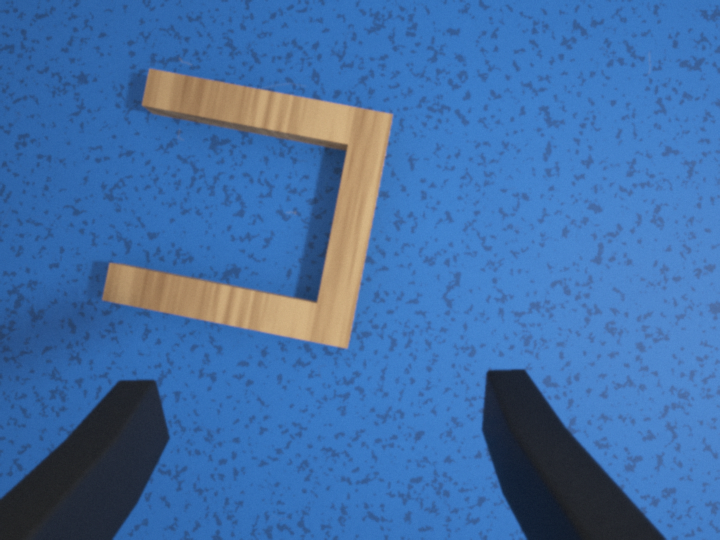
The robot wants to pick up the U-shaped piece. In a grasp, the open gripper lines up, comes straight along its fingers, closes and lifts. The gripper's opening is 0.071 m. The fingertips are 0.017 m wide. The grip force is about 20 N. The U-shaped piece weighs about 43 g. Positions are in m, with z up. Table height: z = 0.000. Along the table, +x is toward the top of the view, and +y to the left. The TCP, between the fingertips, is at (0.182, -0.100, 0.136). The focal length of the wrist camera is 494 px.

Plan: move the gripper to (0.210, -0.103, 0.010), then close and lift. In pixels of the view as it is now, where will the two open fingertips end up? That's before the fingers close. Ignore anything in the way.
(278, 282) and (426, 278)

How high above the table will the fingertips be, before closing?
0.010 m

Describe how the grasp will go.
A finger hits the U-shaped piece on the way in.
